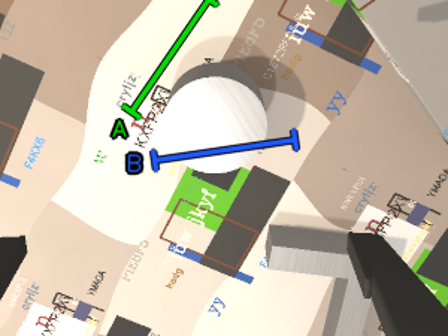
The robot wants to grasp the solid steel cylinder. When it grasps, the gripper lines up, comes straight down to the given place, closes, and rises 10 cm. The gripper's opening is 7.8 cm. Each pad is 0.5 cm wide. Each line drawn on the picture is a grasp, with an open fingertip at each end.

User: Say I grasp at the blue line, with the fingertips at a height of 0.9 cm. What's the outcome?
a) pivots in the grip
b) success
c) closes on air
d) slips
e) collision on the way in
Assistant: d
